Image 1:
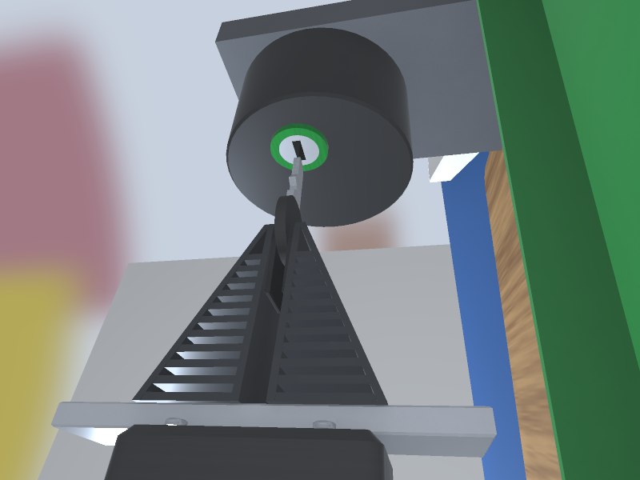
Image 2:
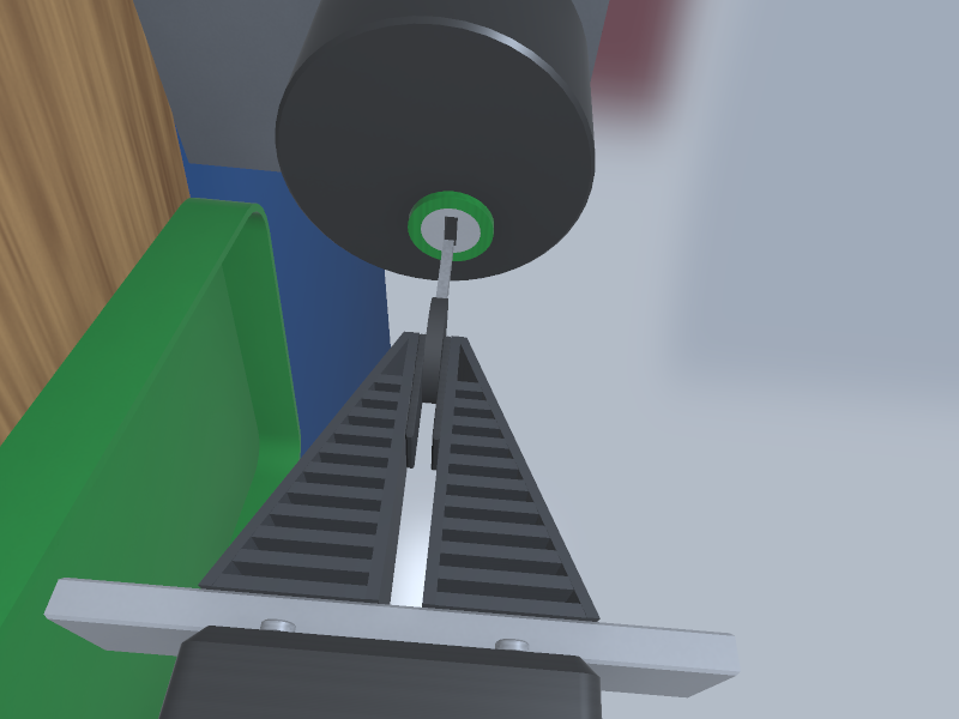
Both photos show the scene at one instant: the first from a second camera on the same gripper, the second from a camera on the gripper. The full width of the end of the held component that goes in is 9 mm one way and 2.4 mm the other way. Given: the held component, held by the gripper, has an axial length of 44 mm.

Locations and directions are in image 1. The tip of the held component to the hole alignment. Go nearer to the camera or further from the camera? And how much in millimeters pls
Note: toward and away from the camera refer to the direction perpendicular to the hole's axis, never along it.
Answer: 0 mm

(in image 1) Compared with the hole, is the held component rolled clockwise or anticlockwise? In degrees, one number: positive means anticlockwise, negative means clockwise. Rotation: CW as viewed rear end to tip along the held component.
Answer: 0

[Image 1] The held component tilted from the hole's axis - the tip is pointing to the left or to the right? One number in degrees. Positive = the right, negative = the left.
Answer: 0

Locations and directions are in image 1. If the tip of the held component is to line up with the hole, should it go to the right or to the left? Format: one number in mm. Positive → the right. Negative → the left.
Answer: 0

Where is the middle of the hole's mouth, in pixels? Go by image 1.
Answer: [299, 150]

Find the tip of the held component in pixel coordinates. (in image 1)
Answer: [298, 160]

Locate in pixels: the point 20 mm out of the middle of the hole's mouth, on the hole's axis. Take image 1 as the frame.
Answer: [294, 191]

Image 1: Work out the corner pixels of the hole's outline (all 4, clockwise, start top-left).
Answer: [291, 141], [300, 140], [306, 159], [297, 160]

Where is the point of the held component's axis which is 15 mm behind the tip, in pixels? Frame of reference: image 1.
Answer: [294, 190]

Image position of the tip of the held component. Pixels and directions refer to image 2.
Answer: [449, 244]

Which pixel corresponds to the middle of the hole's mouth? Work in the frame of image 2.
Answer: [450, 231]

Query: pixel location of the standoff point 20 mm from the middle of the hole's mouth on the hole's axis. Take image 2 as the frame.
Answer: [443, 291]

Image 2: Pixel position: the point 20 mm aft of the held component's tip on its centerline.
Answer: [441, 306]

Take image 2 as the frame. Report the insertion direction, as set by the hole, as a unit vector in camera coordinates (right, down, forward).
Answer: [0.06, -0.81, 0.58]

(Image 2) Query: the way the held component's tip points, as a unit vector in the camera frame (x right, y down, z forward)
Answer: [0.07, -0.81, 0.58]

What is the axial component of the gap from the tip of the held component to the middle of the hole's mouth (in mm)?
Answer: 5 mm

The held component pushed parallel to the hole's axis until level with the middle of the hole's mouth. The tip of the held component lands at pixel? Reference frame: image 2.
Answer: [450, 230]

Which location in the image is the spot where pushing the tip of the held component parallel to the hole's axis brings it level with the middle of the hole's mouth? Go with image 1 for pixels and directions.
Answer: [299, 151]
